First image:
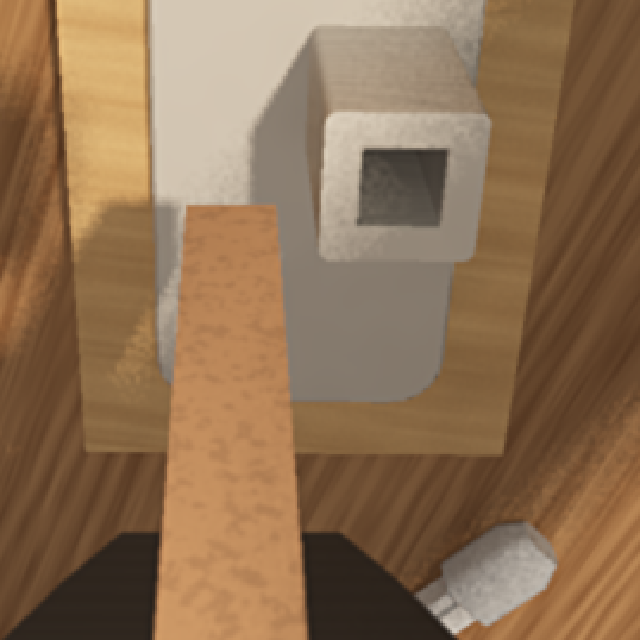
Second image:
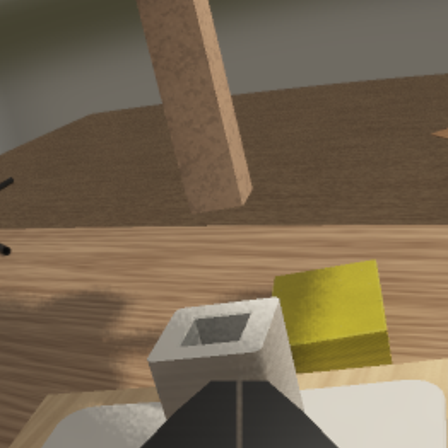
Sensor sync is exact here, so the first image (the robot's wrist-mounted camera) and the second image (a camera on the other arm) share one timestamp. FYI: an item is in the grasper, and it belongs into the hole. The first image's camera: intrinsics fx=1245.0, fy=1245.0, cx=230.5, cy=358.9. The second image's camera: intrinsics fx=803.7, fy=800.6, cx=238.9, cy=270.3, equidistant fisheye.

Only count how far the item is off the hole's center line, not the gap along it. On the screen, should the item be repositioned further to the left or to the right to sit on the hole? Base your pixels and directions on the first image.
It should be repositioned further to the right.
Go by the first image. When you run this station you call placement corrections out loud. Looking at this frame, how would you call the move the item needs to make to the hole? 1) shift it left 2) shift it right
2
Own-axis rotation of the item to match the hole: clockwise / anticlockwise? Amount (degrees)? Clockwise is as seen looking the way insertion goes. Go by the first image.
Clockwise, 1 degree
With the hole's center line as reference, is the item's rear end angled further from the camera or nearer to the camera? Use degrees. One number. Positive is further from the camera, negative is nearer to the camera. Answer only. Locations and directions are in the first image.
0
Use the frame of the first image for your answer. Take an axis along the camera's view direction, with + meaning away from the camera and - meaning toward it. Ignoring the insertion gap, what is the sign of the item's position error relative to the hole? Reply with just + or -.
-
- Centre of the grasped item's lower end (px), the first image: (230, 244)
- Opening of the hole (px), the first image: (402, 189)
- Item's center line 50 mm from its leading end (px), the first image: (230, 461)
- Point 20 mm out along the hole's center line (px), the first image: (419, 249)
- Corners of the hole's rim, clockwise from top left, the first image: (362, 149), (449, 150), (440, 228), (357, 227)
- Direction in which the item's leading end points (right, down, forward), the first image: [0.00, -0.53, 0.85]
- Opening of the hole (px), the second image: (215, 328)
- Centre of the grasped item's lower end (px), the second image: (222, 201)
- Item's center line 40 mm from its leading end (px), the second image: (181, 33)
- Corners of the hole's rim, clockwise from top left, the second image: (194, 317), (250, 311), (238, 340), (178, 346)
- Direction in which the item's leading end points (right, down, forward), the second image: [0.22, 0.90, 0.36]
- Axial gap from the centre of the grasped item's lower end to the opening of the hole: 19.6 mm
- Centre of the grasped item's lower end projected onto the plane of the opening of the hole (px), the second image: (241, 277)
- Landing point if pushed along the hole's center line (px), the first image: (230, 186)
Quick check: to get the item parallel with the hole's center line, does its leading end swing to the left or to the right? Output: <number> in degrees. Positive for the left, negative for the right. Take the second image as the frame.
0
